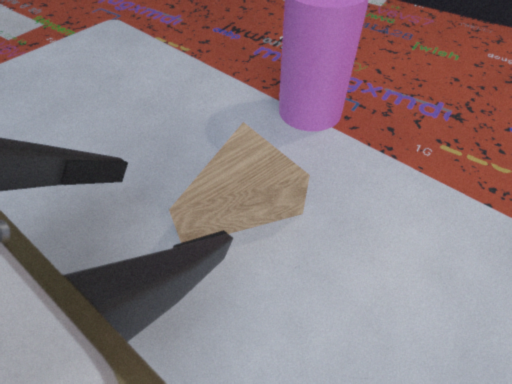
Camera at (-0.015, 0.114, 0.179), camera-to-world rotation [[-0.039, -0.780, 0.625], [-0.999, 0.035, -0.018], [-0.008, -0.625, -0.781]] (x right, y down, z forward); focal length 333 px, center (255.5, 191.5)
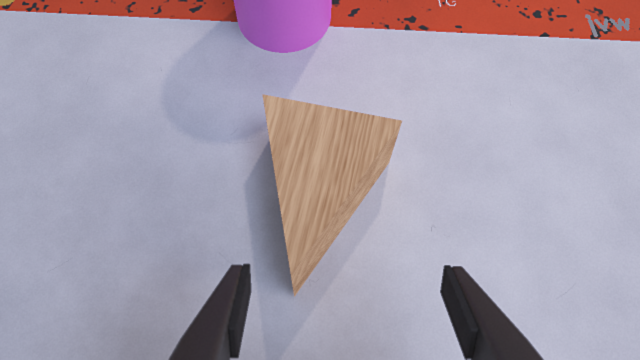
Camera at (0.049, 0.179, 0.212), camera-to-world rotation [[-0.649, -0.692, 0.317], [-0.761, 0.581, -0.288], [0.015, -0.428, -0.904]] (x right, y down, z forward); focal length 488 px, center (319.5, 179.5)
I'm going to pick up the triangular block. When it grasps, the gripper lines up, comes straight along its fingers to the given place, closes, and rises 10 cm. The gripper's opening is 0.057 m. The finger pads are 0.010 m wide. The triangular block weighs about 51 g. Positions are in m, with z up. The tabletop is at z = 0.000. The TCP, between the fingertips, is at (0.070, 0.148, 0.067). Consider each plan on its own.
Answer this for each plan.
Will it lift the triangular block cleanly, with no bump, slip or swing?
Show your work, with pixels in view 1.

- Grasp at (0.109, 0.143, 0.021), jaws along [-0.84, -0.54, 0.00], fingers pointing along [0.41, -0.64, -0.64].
Open fingertips: (180, 168) and (226, 229)
Their height above the table: 0.021 m
Way in: clear.
The fingers overlap it by 0.028 m from their tips.
Width at the pads: 0.019 m
Once gripped, the pads press on it about 20° from head-on.
Weight: about 51 g
Center of mass: (243, 186)
The pads can hold that.
Answer: Yes

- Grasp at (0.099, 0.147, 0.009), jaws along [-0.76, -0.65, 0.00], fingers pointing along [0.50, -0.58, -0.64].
Open fingertips: (171, 195) and (226, 253)
Their height above the table: 0.009 m
Way in: clear.
The fingers overlap it by 0.022 m from their tips.
Width at the pads: 0.013 m
Once gripped, the pads press on it about 20° from head-on.
Weight: about 51 g
Center of mass: (243, 186)
The pads can hold that.
Answer: Yes

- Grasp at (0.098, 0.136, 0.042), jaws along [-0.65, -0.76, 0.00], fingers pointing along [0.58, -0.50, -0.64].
Open fingertips: (171, 165) and (250, 216)
Their height above the table: 0.042 m
Way in: clear.
The fingers overlap it by 0.001 m from their tips.
They meet a corner or a slope.
That's too steep for friction to hold.
Answer: No

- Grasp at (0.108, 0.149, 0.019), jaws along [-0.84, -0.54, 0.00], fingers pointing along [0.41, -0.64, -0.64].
Open fingertips: (171, 171) and (215, 233)
Their height above the table: 0.019 m
Way in: clear.
The fingers overlap it by 0.025 m from their tips.
Width at the pads: 0.014 m
Once gripped, the pads press on it about 20° from head-on.
Weight: about 51 g
Center of mass: (243, 186)
The pads can hold that.
Answer: Yes

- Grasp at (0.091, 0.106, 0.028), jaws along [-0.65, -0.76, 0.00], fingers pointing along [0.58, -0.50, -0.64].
Open fingertips: (226, 187) and (308, 239)
Their height above the table: 0.028 m
Way in: a finger hits the triangular block at (201, 196).
Answer: No
